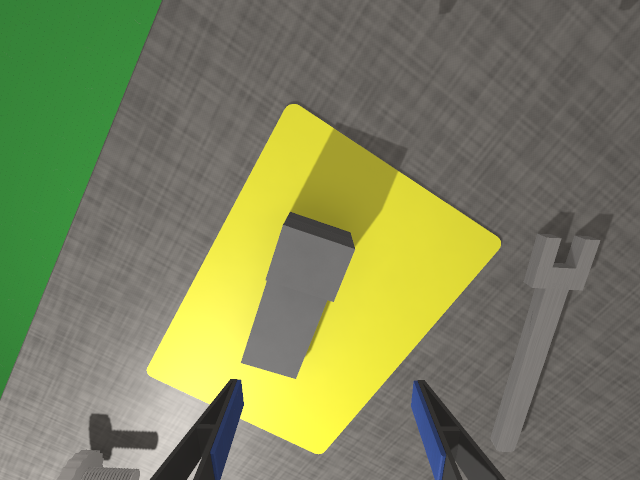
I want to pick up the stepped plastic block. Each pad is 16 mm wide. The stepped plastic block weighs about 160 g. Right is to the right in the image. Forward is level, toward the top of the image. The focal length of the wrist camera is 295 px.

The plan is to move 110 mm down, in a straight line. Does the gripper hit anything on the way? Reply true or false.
true
